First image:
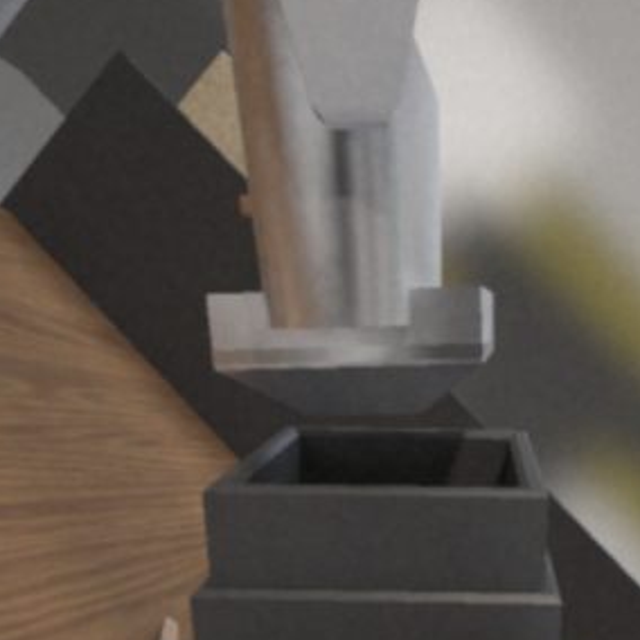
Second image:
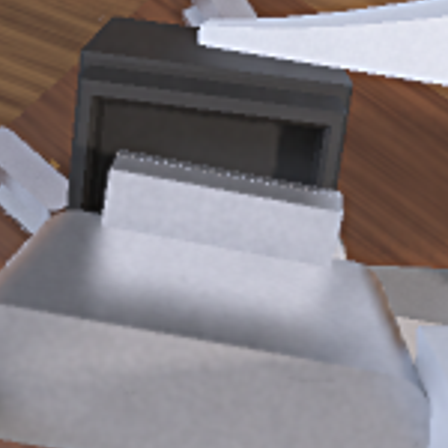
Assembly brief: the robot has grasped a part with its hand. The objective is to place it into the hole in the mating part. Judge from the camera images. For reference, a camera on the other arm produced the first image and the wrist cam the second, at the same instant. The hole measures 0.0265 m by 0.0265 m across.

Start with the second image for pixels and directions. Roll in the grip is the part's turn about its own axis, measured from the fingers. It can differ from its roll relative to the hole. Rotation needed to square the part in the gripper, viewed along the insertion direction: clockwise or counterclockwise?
Counterclockwise
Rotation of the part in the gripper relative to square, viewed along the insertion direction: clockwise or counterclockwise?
Clockwise
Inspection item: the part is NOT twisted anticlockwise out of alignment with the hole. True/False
True
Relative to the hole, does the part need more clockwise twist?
No.
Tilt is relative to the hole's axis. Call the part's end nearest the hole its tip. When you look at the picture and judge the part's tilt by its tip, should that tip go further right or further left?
The tip should go further left.
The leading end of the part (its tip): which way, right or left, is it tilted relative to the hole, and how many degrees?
Right, 2°
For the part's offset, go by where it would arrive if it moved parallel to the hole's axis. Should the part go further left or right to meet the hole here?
left
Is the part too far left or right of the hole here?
right
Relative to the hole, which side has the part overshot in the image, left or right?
Right
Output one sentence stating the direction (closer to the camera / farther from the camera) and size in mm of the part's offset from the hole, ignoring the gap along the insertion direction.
The part is 1.5 mm farther from the camera.
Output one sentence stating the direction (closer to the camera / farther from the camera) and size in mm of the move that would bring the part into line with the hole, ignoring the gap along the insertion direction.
Move it 1.5 mm closer to the camera.
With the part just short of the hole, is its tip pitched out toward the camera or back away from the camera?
Out toward the camera
